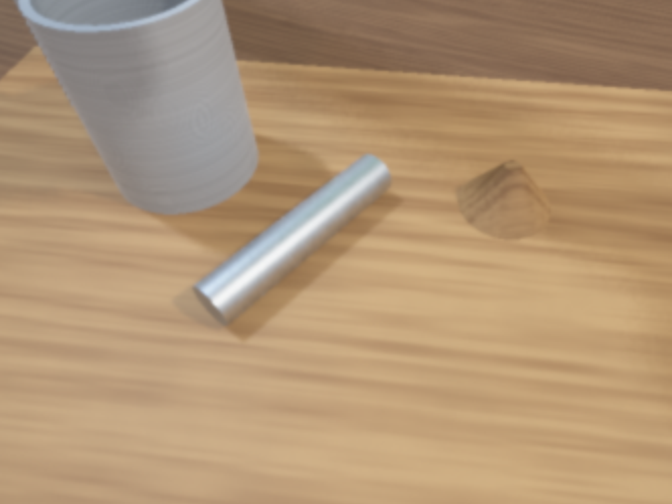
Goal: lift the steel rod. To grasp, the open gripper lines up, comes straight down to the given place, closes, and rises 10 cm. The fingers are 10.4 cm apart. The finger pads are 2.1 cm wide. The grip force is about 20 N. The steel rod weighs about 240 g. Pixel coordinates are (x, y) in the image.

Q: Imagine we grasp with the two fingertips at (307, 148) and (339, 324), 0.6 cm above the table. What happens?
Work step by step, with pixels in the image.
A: Way in: clear.
The fingers overlap it by 1.4 cm from their tips.
Width at the pads: 3.9 cm
Once gripped, the pads press on it head-on.
Weight: about 240 g
Center of mass: (301, 231), 1.1 cm horizontally from the middle of where it's gripped
The pads can hold that.
Answer: It's held firmly, and lifts cleanly.
